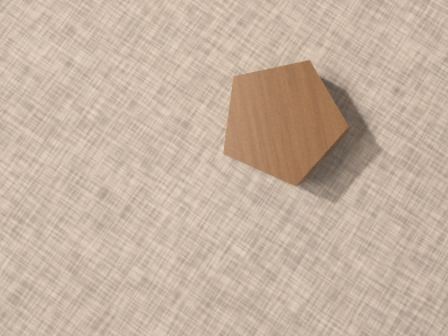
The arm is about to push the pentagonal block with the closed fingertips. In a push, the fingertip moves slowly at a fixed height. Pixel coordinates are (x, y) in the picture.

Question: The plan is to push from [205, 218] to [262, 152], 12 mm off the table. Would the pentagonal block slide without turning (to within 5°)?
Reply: Yes
